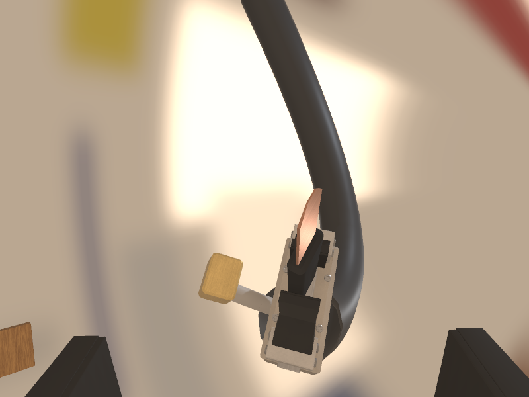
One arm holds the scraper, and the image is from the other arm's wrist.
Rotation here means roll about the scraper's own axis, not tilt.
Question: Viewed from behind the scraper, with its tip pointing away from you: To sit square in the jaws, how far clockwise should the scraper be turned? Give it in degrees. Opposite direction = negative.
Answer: 15
